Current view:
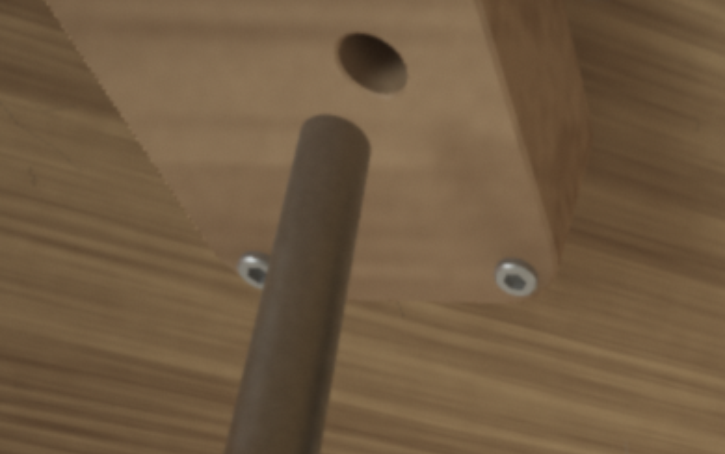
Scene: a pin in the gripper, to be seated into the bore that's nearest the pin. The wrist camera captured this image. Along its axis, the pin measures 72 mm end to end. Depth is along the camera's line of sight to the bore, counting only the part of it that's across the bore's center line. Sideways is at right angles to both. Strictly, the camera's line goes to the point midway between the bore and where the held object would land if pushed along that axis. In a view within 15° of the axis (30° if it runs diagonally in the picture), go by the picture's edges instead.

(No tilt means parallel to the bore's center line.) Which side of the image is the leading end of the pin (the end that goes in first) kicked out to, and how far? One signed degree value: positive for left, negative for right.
8°
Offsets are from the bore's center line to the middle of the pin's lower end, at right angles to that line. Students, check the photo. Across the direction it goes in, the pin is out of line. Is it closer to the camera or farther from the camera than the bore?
Farther
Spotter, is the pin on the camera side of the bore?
No
